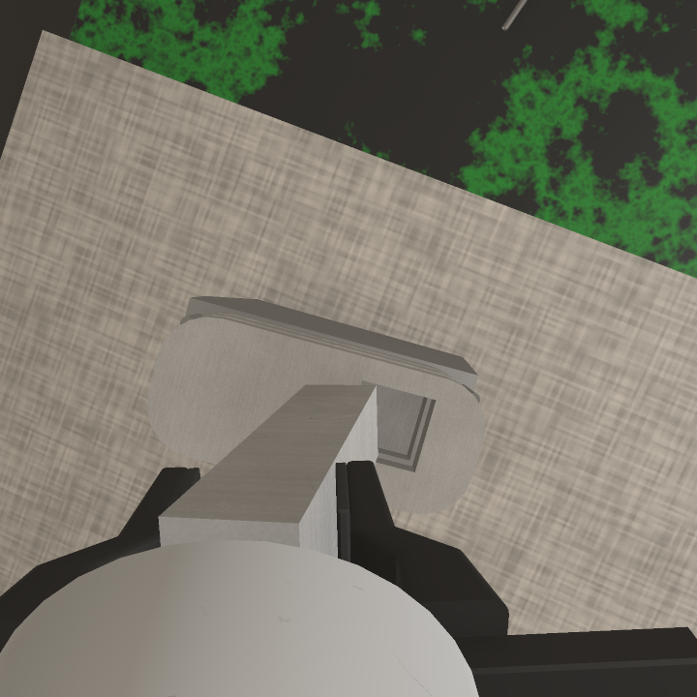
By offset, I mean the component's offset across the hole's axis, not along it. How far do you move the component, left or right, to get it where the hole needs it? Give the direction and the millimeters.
16.5 mm right
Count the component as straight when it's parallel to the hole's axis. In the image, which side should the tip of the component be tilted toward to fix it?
Left
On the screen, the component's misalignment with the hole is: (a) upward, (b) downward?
(a) upward
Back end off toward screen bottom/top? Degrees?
Toward screen bottom, 3°
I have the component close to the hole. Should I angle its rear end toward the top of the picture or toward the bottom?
Top
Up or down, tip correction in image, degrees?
Down 3°
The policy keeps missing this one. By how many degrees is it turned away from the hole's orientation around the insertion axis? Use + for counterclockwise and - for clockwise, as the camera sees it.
17°
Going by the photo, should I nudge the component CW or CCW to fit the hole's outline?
Nudge it 17° CW.
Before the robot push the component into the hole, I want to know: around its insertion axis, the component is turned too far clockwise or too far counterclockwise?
Too far counterclockwise
